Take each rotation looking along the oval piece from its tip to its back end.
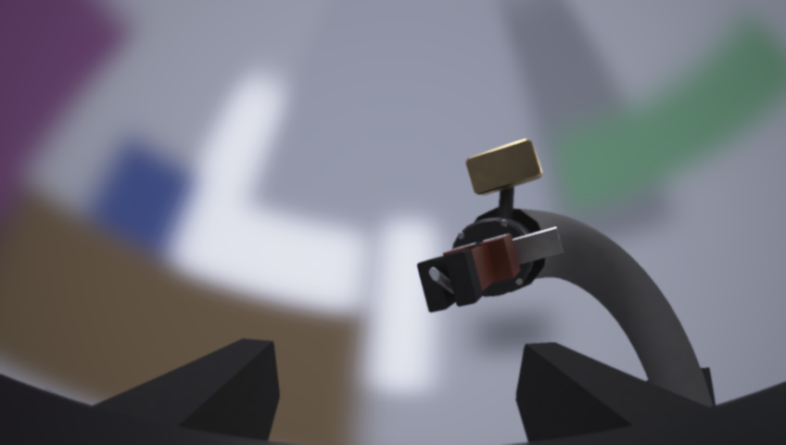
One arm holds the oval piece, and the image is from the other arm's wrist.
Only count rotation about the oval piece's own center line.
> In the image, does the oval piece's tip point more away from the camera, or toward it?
Toward
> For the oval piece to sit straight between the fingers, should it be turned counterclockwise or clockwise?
Clockwise
